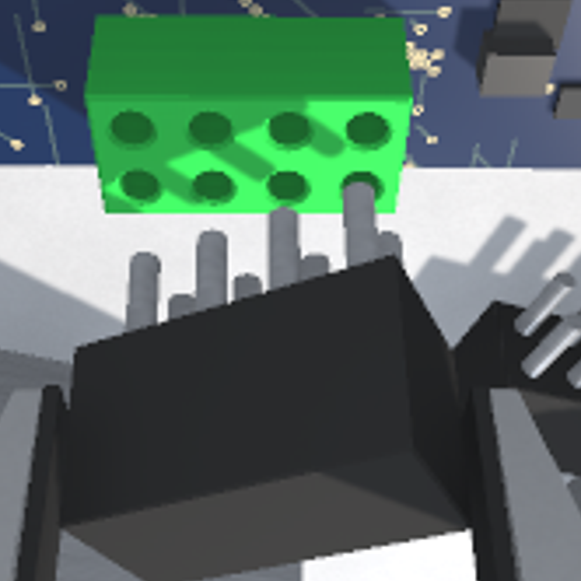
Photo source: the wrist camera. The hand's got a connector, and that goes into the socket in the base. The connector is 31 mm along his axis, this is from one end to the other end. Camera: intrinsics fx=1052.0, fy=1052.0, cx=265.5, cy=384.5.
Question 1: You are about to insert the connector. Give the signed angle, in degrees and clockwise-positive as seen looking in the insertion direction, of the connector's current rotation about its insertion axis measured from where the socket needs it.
-26°
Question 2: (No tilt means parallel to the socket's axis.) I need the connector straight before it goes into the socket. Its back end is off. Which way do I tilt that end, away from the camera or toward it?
Toward the camera.
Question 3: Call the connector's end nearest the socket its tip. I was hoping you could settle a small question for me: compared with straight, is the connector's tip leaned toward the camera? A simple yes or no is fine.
Yes
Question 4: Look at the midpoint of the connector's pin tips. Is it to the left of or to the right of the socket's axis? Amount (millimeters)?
Right, 1.6 mm
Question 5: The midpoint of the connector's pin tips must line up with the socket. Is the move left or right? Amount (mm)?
Left, 1.6 mm
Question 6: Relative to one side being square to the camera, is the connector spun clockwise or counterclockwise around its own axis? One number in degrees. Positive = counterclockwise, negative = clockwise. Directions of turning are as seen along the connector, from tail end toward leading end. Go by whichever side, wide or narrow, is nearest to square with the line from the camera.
25
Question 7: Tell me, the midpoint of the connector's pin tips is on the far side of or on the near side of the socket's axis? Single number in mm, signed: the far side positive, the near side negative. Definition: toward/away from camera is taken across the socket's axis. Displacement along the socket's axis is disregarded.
4.7
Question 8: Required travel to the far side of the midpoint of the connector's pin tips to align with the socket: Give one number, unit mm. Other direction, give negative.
-4.7
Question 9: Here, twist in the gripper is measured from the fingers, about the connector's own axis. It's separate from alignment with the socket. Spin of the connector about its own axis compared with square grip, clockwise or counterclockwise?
Counterclockwise
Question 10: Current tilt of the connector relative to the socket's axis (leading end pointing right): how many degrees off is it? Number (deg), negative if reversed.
0
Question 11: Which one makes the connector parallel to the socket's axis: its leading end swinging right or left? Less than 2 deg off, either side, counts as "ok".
ok
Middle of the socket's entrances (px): (249, 160)
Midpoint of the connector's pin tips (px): (264, 251)
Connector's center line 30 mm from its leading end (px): (266, 514)
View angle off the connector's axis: 51 deg
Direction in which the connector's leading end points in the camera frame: [-0.01, -0.85, 0.53]
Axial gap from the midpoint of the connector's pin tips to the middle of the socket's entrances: 8.4 mm
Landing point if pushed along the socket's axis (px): (264, 193)
